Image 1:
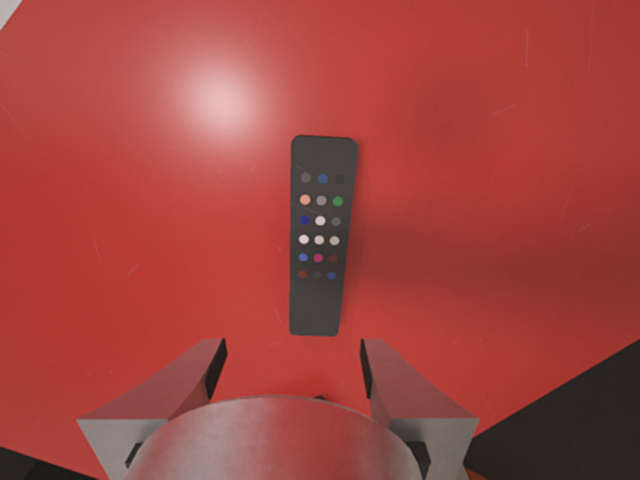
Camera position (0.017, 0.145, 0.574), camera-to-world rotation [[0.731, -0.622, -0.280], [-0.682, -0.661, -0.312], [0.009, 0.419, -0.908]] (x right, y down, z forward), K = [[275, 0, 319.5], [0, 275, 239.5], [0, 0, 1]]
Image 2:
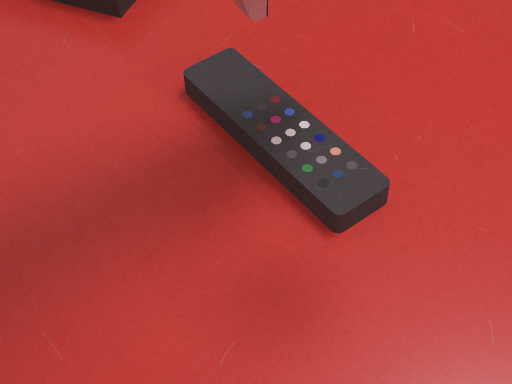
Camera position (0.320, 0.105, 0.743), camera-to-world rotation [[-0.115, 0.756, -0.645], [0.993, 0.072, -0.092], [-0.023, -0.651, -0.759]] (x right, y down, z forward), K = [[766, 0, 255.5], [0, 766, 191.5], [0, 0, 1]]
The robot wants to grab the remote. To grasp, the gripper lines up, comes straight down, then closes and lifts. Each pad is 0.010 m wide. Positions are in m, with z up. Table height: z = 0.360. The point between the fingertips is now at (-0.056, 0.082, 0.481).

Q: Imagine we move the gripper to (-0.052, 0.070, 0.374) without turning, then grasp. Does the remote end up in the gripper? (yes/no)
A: yes
